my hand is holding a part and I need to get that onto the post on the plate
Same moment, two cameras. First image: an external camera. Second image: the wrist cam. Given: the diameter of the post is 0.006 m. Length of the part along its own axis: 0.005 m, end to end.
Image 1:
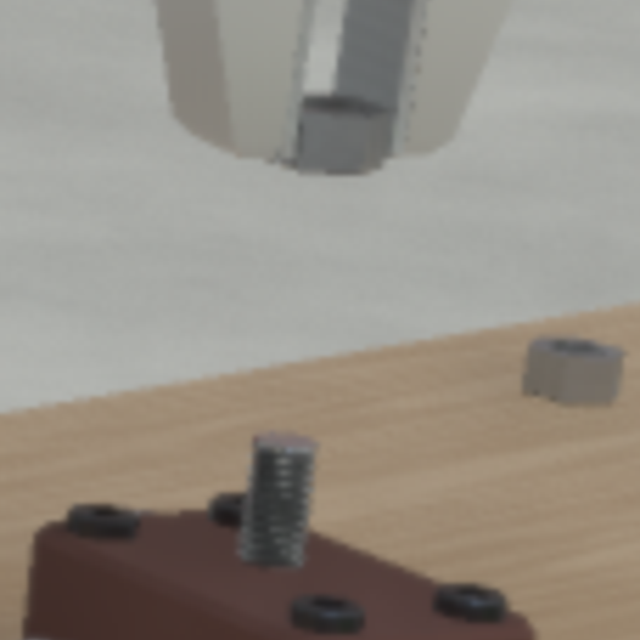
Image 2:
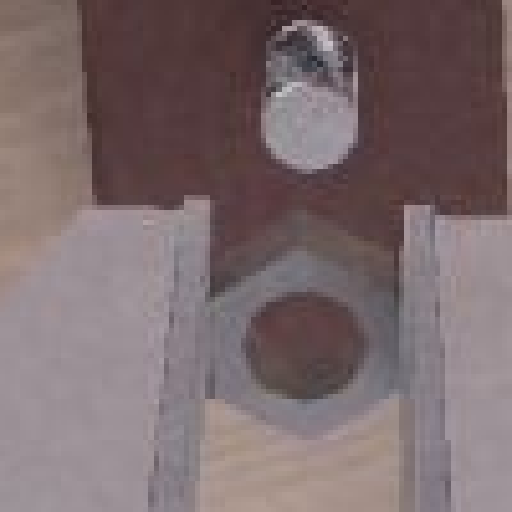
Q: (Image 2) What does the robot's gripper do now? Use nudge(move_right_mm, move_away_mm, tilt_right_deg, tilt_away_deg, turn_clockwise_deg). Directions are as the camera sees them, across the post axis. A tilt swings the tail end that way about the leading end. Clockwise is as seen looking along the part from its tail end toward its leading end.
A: nudge(0.0, 0.0, 0, 0, 0)
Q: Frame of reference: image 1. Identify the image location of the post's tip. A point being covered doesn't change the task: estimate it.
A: (285, 439)
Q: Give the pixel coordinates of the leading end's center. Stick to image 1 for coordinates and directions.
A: (320, 163)
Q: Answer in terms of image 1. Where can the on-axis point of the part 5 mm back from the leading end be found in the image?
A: (327, 105)
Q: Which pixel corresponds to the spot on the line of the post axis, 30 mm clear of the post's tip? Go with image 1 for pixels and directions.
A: (328, 92)
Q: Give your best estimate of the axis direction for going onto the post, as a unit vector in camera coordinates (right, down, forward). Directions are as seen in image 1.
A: [-0.09, 0.95, 0.30]
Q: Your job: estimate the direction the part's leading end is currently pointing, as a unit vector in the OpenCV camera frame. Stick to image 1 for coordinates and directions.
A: [-0.09, 0.95, 0.30]
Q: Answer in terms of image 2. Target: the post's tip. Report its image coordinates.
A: (309, 127)
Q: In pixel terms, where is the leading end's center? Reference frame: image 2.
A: (305, 302)
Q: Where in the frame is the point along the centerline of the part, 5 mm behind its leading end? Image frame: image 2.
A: (304, 345)
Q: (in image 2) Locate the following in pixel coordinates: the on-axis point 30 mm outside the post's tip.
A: (303, 355)
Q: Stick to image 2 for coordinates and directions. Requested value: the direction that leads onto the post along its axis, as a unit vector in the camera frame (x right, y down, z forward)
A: [0.01, -0.38, 0.93]
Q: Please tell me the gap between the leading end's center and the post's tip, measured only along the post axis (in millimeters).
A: 23.9 mm
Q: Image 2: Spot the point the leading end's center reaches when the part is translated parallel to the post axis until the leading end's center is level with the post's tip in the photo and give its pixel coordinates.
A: (309, 127)
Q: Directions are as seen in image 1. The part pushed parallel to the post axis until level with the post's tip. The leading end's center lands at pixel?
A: (285, 439)
